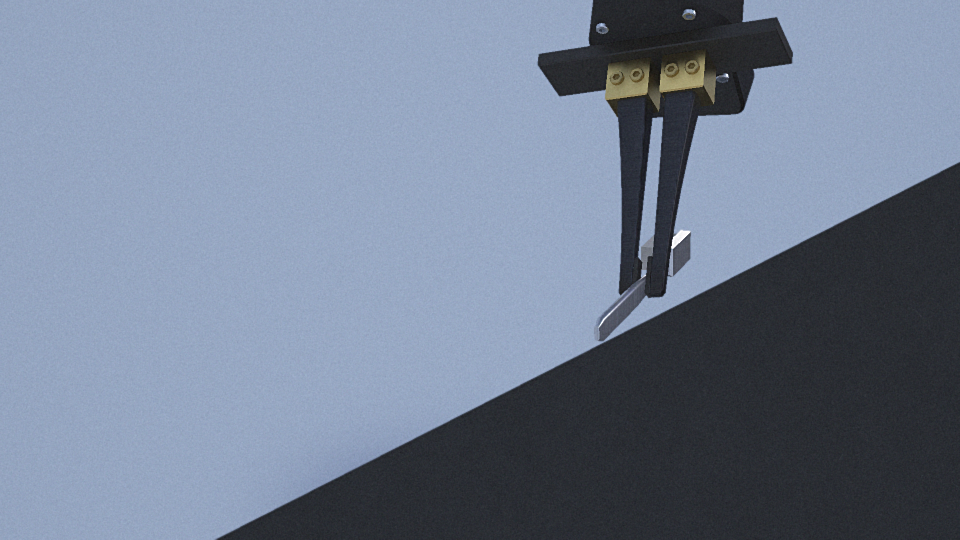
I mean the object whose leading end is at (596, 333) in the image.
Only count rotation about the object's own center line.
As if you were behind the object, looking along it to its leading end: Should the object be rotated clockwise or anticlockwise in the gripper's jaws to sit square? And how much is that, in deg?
clockwise, 10 degrees
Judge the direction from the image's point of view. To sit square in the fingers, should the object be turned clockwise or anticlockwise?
anticlockwise
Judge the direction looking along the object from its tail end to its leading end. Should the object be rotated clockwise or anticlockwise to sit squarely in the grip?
clockwise
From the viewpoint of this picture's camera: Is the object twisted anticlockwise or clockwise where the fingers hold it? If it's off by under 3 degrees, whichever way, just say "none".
clockwise
